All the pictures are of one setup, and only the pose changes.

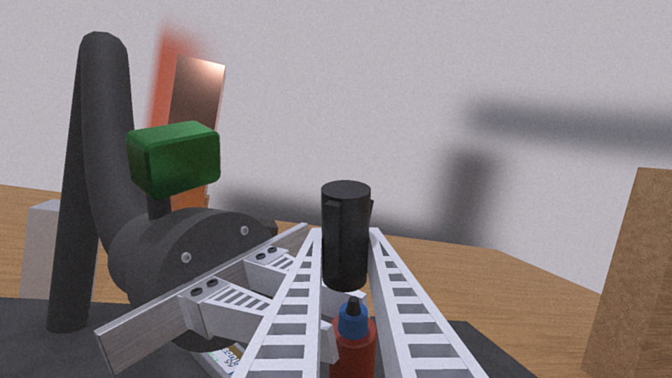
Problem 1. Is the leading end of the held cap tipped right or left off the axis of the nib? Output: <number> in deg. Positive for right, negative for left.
0

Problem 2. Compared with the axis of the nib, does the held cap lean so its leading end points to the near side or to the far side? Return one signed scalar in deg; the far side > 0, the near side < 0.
0

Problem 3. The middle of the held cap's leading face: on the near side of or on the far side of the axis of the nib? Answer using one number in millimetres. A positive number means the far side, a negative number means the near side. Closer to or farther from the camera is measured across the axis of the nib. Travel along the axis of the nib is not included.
-3

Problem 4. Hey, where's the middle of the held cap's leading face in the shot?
(344, 278)

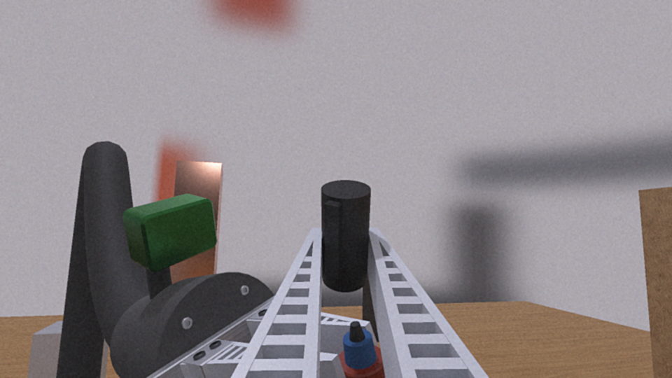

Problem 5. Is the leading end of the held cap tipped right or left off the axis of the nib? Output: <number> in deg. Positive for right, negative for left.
-9

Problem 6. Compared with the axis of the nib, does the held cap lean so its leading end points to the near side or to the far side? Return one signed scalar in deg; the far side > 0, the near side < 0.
13

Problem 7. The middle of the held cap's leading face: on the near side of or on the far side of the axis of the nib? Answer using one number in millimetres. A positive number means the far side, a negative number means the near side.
-1

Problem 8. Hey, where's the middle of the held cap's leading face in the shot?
(344, 278)

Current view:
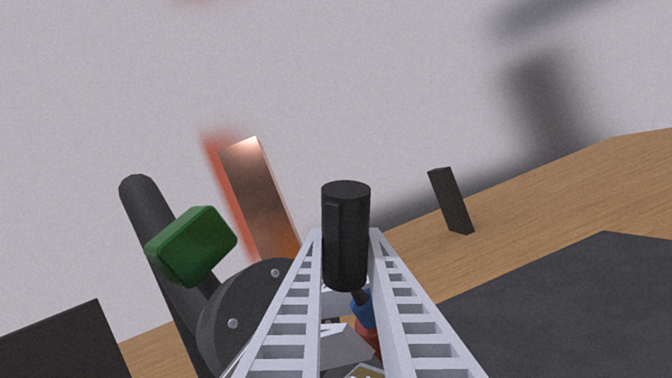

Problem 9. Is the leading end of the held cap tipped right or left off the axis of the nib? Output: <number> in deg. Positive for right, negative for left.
-31

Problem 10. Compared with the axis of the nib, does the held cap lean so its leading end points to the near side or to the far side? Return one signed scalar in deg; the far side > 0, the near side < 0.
15

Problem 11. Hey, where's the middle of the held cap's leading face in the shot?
(344, 278)

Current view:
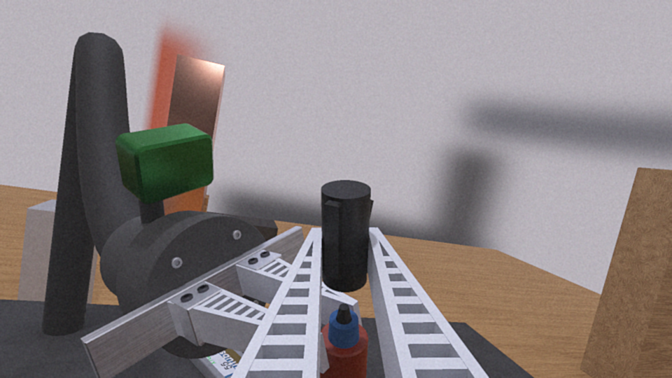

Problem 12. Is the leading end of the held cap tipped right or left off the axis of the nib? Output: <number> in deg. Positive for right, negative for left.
0

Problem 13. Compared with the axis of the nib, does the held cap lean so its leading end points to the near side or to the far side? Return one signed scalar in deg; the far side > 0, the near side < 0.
0

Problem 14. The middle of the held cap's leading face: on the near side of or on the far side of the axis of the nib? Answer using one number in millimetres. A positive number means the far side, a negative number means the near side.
0

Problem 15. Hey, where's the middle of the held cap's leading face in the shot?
(344, 278)

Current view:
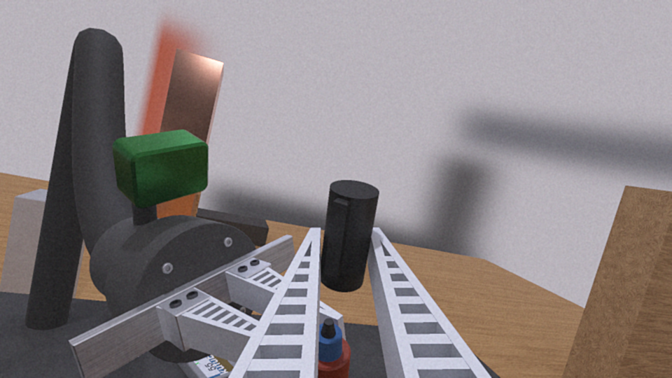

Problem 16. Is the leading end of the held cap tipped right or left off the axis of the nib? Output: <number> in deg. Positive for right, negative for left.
-4

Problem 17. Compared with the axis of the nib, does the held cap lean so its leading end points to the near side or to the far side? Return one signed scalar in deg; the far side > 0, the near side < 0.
-1

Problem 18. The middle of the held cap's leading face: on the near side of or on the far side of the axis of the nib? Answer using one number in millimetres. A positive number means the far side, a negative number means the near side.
-1

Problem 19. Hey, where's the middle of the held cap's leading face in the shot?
(340, 278)

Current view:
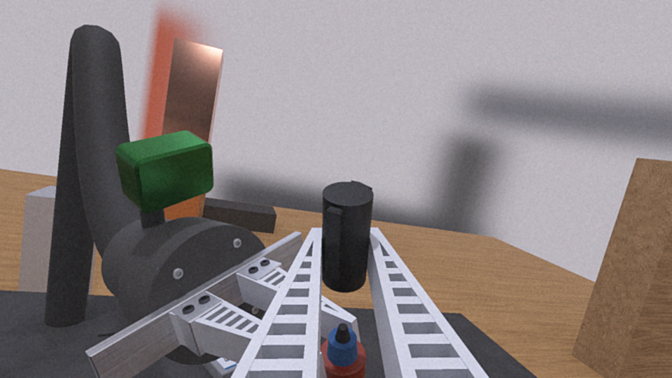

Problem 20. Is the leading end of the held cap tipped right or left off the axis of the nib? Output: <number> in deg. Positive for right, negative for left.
-1

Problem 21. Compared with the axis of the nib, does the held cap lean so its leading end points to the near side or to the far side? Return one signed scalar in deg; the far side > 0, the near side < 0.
3

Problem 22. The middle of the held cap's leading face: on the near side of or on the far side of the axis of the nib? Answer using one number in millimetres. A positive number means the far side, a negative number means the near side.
2

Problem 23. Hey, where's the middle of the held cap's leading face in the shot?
(343, 277)

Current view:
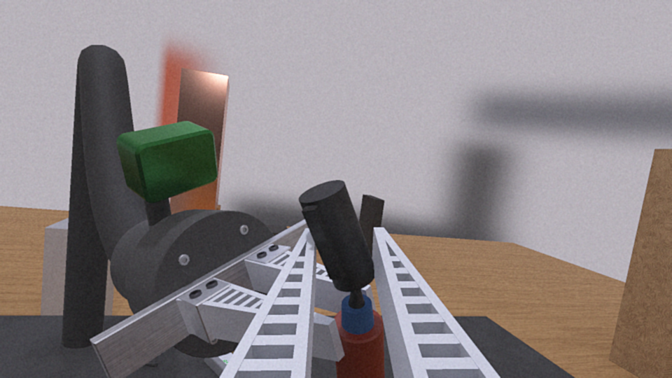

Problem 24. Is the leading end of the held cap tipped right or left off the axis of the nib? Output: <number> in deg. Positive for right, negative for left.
16

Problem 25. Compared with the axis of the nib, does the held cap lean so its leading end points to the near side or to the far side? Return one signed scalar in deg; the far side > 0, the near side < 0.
-2

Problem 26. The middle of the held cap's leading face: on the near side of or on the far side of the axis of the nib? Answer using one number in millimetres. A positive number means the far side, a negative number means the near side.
2

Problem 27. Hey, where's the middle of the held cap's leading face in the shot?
(355, 277)

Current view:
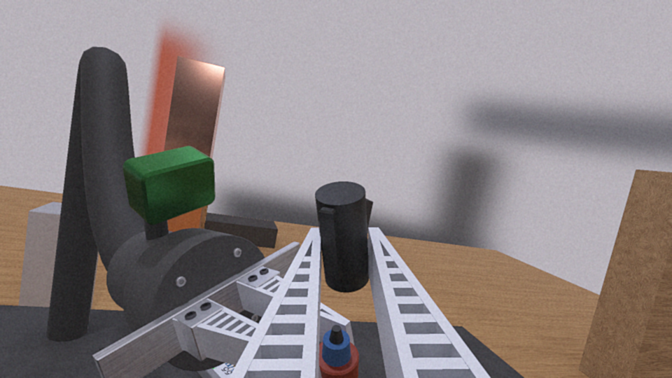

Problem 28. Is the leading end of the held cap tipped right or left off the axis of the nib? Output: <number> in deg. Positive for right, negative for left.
5

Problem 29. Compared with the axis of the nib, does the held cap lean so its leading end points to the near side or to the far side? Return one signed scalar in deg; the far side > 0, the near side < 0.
5

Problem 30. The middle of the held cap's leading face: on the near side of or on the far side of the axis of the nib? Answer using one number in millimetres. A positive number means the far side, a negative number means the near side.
-4

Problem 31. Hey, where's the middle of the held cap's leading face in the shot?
(347, 277)
